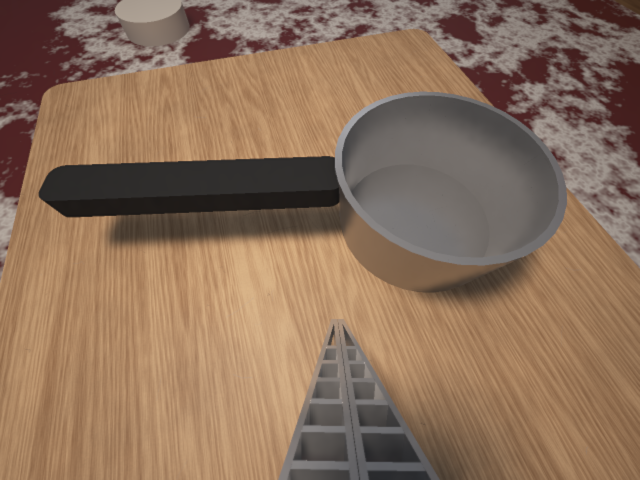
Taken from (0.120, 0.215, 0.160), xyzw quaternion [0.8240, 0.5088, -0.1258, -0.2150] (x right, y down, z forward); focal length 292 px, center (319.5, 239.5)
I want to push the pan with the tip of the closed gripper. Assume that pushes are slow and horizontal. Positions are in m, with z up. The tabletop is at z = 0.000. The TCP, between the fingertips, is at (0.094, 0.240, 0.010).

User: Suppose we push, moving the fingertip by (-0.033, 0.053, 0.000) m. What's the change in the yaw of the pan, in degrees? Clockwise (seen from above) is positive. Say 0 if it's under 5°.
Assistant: 0
